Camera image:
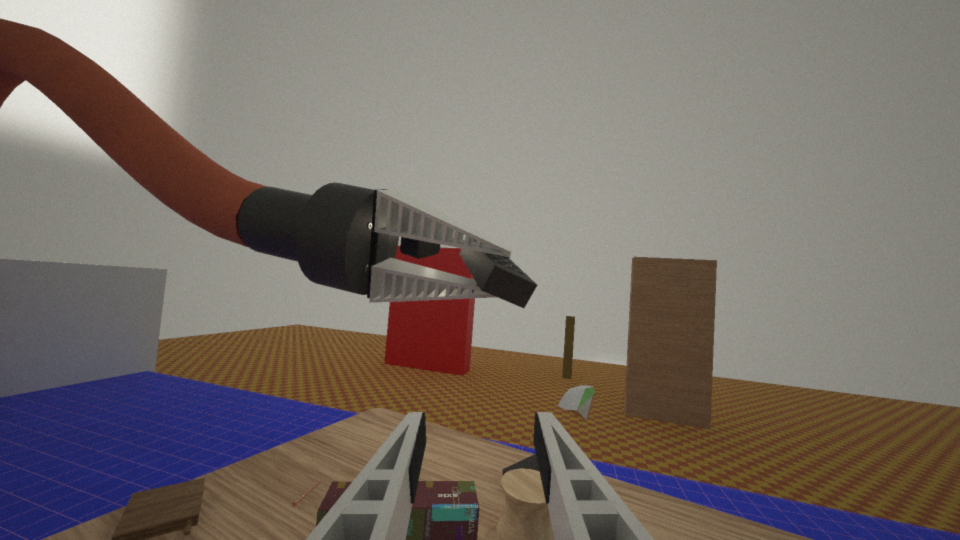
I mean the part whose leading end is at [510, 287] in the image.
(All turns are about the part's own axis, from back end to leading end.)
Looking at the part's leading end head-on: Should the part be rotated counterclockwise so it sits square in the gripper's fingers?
yes

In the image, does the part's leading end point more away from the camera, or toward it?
toward

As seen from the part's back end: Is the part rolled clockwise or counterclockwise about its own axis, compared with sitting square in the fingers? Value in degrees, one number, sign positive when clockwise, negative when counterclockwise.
-19
